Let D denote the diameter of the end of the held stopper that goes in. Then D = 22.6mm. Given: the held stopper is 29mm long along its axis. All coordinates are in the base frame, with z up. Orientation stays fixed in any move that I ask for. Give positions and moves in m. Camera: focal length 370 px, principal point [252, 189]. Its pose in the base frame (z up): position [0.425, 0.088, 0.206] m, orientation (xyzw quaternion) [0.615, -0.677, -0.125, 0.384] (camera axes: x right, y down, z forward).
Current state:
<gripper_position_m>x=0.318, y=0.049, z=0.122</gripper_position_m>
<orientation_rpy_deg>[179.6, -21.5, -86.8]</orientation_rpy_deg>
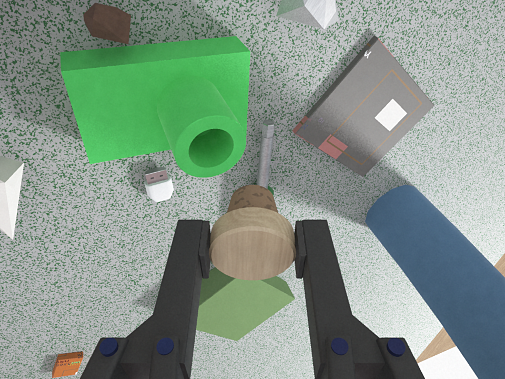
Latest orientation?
[179.6, -21.5, -86.8]

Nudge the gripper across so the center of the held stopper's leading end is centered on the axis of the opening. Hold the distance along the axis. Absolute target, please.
x=0.318, y=0.055, z=0.122
